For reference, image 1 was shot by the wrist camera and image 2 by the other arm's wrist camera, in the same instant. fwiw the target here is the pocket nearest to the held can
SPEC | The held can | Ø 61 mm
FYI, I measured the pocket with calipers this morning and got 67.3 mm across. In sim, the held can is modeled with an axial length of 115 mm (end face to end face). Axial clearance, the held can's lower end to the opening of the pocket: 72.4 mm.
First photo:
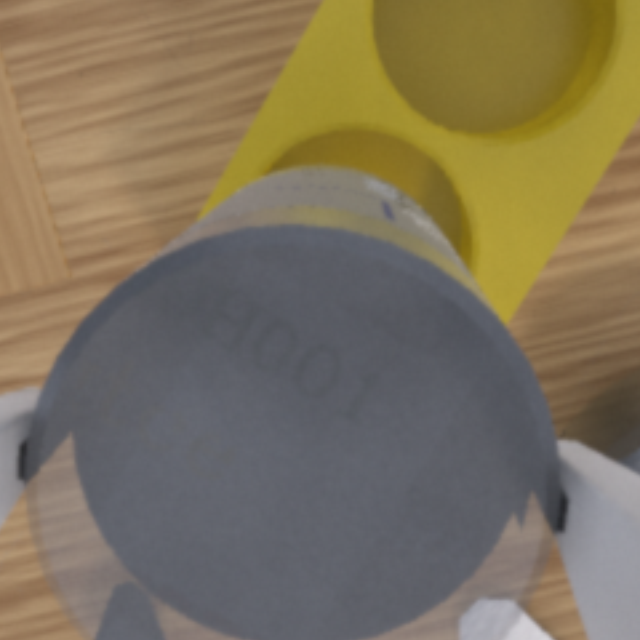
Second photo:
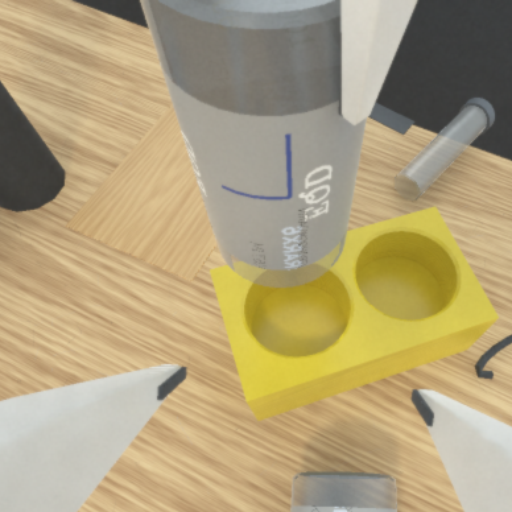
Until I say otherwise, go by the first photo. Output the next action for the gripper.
Move the held can 6 mm right. Then slide it straight in.
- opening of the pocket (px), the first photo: (354, 248)
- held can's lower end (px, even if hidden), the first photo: (320, 304)
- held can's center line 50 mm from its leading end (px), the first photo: (312, 358)
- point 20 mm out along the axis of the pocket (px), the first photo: (352, 259)
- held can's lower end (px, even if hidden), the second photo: (281, 232)
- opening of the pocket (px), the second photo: (297, 304)
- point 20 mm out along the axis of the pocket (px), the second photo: (296, 290)
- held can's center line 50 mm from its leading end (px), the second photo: (276, 153)
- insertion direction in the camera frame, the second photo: [-0.02, 0.41, 0.91]
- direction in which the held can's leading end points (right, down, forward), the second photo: [-0.04, 0.41, 0.91]
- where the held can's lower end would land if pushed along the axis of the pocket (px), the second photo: (288, 300)
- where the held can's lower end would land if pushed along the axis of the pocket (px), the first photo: (332, 253)
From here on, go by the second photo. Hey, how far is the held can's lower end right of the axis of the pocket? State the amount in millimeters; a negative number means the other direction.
-5
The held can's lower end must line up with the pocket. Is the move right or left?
right
